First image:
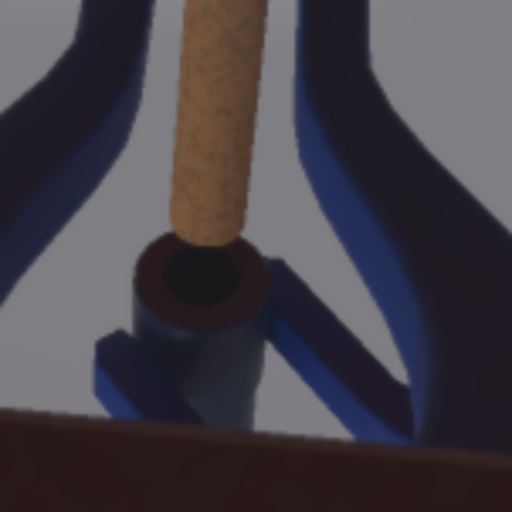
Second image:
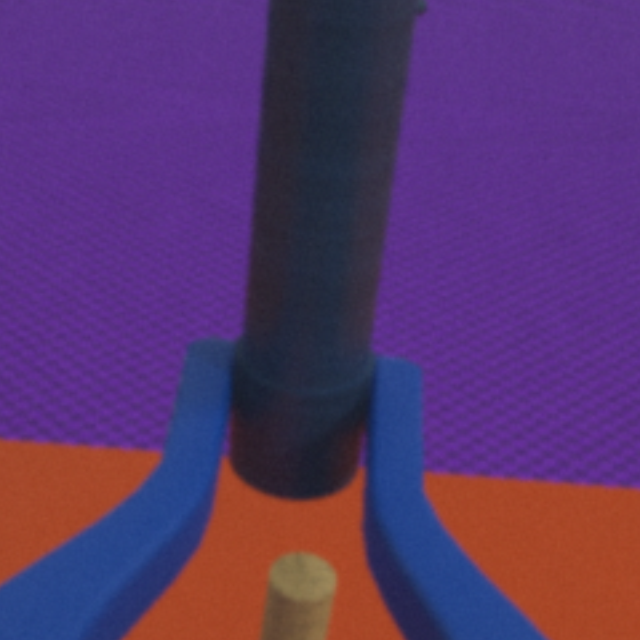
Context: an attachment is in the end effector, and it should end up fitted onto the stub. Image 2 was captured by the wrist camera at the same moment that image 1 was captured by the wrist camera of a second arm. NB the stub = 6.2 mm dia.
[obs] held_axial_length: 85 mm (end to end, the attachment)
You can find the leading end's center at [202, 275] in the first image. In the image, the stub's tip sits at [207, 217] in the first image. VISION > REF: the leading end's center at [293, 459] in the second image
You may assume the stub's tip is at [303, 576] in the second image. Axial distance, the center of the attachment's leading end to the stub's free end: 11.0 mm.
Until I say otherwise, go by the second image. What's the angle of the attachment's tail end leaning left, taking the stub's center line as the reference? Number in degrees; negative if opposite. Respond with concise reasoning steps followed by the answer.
Leading end at [293, 459]
30 mm back along its center line: [326, 159]
If it were straight, that would be at [339, 160]
The difference has a component of 13.2 px left
At about 12.87 px/mm, that's 13.2 / 12.87 = 1.0 mm
Its tail end leans asin(1.0 / 30) = 2° that way, so its leading end points right
Answer: 2
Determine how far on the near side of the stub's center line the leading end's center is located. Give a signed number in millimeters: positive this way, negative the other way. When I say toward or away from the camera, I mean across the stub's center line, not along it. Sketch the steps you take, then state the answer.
The second image: leading end at [293, 459], stub at [303, 576]
The first image: leading end at [202, 275], stub at [207, 217]
Let g be the gap along the axis, d the offset away from the second image's camera, and s the offset to the right in the second image
s ≈ -2.5 mm
In the second image it looks 9.9 mm out along the axis: 0.73 g + 0.69 d + 0.01 s = 9.9
In the first image it looks 4.9 mm out along the axis: 0.69 g - 0.54 d + 0.48 s = 4.9
Solving: g = 11.0 mm, d = 2.8 mm
Answer: -2.8
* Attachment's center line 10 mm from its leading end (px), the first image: [198, 350]
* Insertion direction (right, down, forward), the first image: [0.07, -0.83, -0.56]
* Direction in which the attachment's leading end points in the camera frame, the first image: [0.04, -0.81, -0.58]
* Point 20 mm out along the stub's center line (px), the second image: [331, 402]
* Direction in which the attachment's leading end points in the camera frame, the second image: [-0.08, 0.84, 0.53]
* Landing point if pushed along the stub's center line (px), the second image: [279, 550]
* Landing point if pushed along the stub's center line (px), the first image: [210, 184]
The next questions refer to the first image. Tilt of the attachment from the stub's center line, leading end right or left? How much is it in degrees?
1° left
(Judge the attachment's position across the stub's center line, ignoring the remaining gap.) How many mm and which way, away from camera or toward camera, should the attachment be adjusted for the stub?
3.7 mm toward the camera.
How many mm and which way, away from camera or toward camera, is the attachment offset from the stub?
3.7 mm away from the camera.
